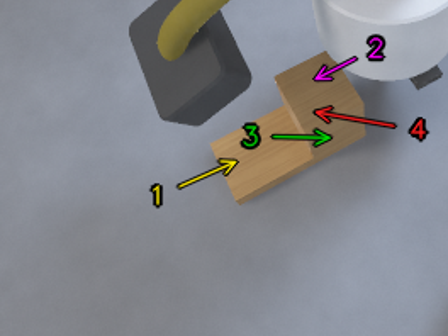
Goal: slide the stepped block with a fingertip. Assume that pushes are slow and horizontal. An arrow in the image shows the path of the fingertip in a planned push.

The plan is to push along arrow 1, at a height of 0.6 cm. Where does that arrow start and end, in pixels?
From (179, 186) to (235, 161)

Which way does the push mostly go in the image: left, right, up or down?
right

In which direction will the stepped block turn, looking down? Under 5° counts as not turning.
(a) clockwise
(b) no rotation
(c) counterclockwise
b
